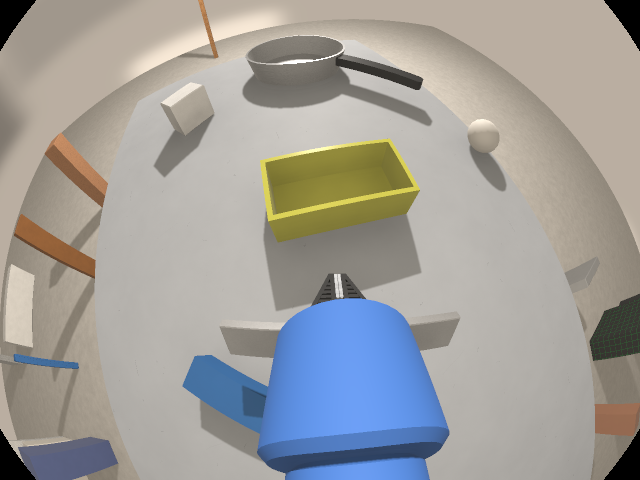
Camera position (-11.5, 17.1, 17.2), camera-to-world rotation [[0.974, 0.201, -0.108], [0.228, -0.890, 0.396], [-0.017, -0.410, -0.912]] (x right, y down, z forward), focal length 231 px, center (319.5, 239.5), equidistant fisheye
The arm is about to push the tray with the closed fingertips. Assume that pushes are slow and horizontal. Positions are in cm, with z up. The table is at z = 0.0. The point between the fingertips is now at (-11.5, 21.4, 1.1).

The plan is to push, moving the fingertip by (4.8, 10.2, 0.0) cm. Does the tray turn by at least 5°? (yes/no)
yes
